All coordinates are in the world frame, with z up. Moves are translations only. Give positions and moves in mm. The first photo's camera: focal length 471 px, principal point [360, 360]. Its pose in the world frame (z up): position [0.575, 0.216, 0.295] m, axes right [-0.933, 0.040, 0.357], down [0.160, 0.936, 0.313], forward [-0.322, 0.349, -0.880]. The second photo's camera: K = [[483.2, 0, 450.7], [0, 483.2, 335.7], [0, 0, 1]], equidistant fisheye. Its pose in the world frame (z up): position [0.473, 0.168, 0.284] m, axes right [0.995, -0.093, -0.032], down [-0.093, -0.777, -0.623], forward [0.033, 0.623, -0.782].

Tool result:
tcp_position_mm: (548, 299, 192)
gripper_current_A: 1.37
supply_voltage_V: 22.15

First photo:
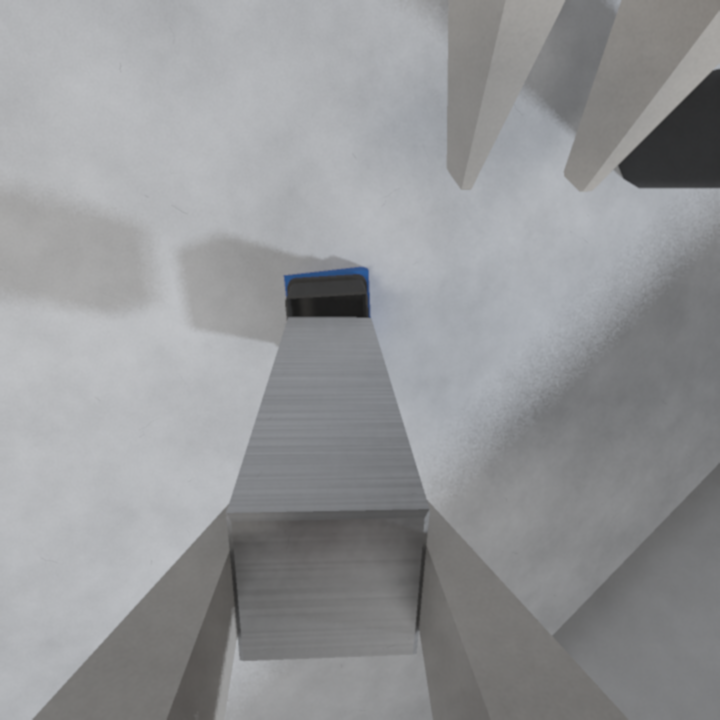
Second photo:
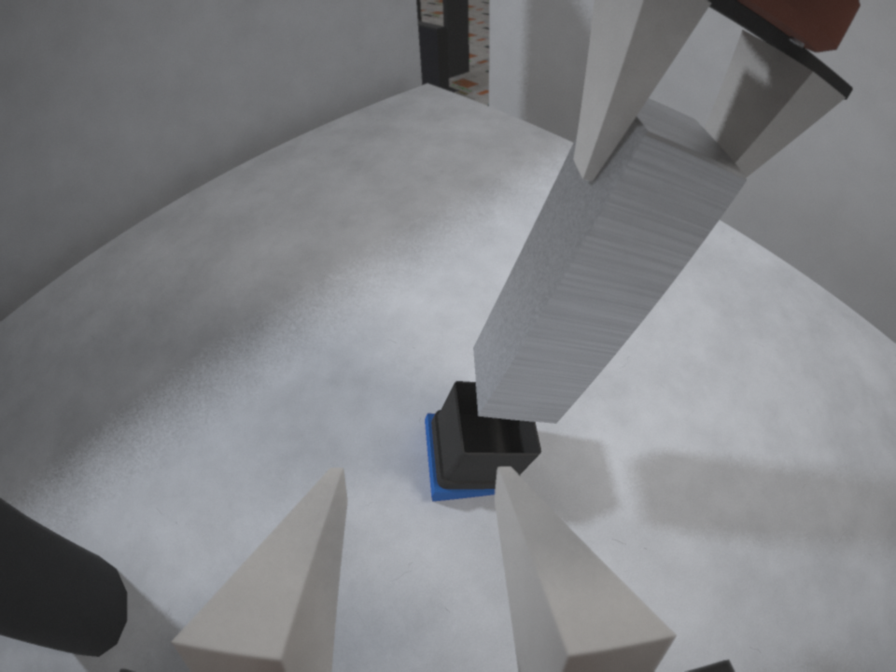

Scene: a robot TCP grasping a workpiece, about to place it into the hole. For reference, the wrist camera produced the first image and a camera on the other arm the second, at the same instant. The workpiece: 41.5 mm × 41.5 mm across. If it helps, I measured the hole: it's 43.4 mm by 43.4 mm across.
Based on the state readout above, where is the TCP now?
(548, 299, 192)
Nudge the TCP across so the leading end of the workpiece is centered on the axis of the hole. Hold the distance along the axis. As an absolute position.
(548, 295, 192)
